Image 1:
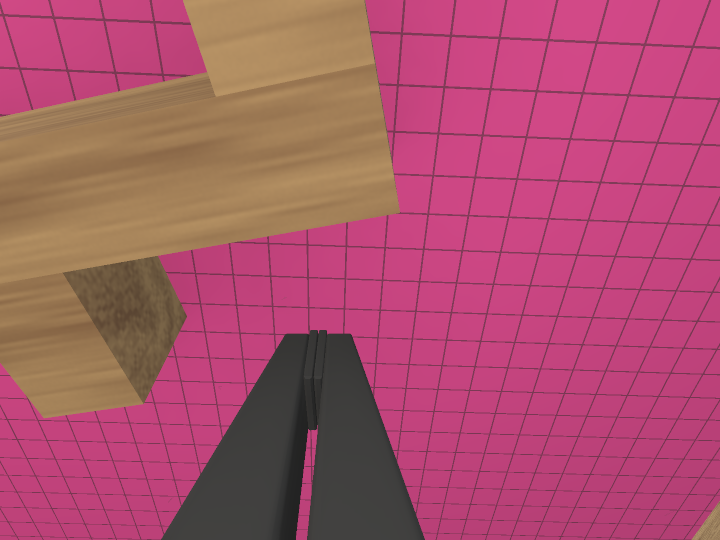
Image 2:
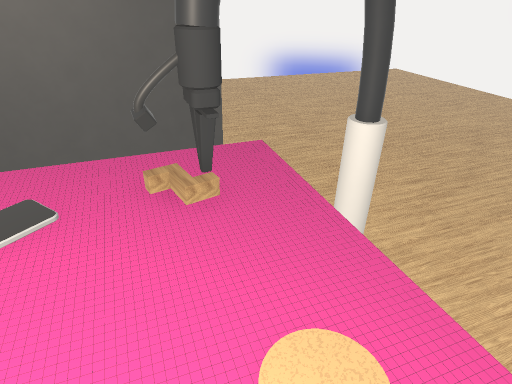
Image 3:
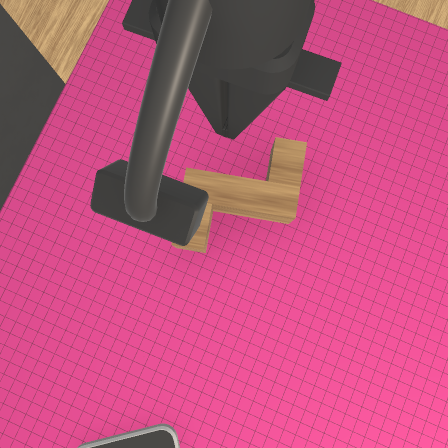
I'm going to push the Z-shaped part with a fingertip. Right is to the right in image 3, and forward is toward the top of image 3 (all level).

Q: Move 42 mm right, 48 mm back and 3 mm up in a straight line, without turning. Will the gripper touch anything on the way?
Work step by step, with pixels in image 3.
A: Path of the gripper's tip: (228, 127) to (287, 190)
Height above the table: 15 mm to 18 mm
After 31 mm, a finger hits the Z-shaped part at (274, 147).
Answer: Yes
